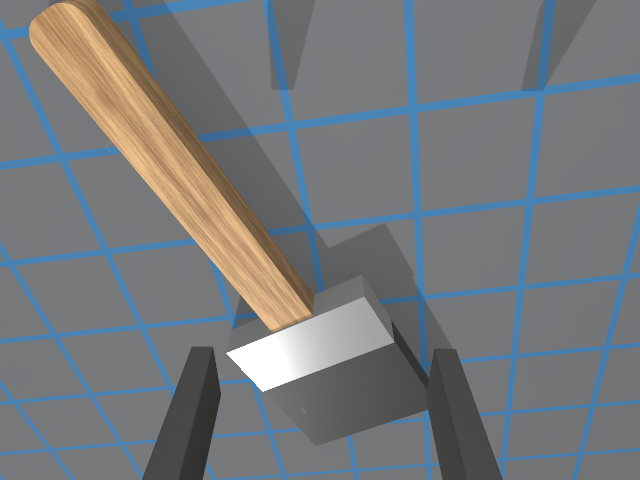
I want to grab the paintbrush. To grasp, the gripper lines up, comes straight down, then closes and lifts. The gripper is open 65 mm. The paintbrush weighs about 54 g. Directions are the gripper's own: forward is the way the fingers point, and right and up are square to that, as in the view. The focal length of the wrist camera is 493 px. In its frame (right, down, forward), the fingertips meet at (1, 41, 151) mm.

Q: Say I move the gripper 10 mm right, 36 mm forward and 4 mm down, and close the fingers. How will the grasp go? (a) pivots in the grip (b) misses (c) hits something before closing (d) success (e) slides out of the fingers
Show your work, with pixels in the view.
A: Open fingertips: (263, 302) and (438, 304)
Their height above the table: 9 mm
Way in: a finger hits the paintbrush at (263, 321).
Answer: c
